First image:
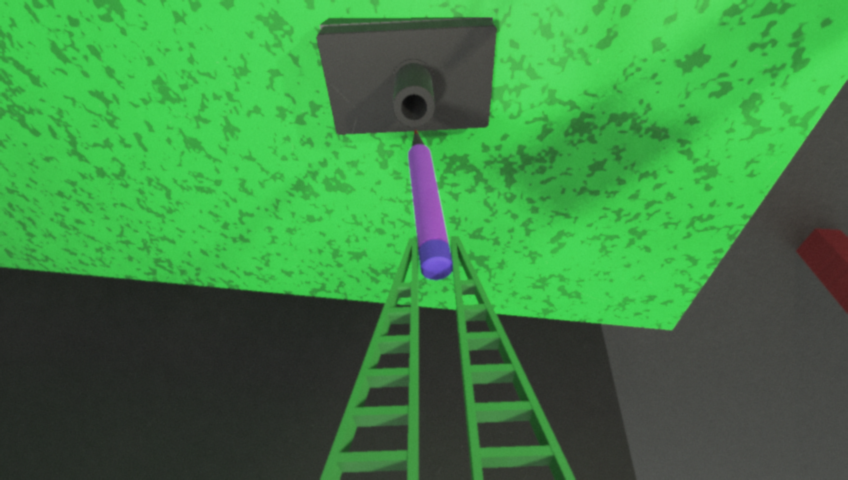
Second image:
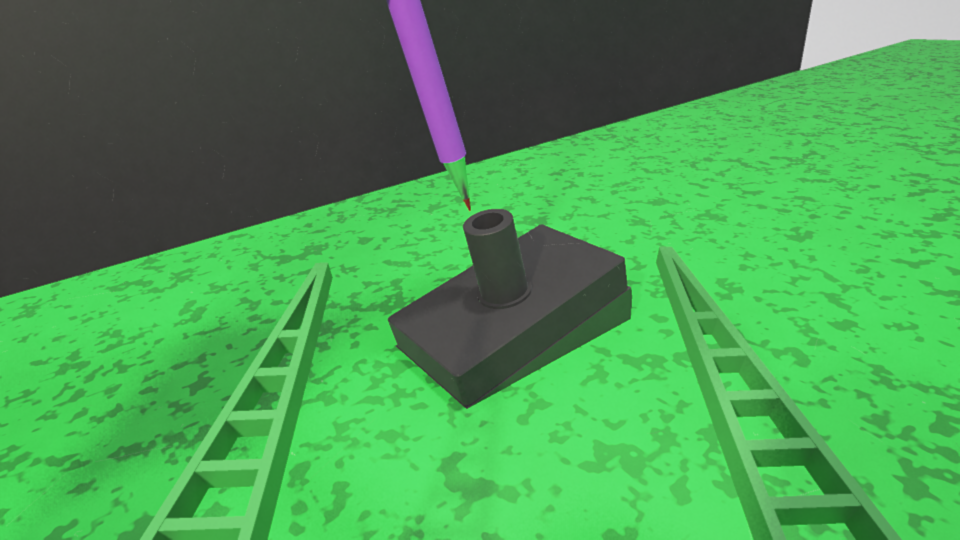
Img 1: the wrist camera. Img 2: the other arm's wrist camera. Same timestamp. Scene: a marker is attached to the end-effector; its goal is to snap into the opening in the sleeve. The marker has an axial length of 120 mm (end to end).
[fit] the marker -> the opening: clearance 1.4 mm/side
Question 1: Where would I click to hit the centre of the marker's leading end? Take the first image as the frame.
[415, 130]

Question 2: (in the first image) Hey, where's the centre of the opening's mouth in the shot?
[414, 107]

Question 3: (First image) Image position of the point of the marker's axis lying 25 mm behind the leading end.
[418, 150]

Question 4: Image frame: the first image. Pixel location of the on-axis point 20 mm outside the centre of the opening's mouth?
[414, 122]

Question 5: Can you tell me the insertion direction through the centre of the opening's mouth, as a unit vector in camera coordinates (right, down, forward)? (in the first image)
[-0.04, -0.68, 0.73]

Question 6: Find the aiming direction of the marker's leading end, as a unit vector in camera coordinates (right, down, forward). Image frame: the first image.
[-0.09, -0.68, 0.73]

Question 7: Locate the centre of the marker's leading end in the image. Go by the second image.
[470, 210]

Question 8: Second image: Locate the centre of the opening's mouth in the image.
[487, 220]

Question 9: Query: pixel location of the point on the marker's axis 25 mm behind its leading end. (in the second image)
[455, 166]

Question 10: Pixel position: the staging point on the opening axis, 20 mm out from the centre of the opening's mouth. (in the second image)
[478, 184]

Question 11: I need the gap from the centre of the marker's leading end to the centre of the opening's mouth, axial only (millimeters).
1.9

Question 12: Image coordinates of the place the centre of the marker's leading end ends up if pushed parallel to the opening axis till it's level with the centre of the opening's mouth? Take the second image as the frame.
[470, 213]

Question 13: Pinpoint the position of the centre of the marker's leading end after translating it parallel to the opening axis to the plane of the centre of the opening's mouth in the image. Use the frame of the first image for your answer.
[415, 129]

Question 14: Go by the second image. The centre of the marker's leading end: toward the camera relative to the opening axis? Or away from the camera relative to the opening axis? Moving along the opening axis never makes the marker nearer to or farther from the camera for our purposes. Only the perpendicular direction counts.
Away

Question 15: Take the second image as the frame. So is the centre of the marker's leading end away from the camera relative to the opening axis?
Yes

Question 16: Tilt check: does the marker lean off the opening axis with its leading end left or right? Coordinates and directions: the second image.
Right

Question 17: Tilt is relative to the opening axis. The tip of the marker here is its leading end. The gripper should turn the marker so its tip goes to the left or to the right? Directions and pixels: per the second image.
So the tip goes to the left.

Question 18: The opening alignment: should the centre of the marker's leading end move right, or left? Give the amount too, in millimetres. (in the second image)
7.2 mm right

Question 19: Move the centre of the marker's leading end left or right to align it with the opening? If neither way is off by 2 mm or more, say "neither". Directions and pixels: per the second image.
Right

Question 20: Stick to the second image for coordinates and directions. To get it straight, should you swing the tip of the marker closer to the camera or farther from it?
closer

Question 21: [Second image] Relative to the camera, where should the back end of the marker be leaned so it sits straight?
Away from the camera
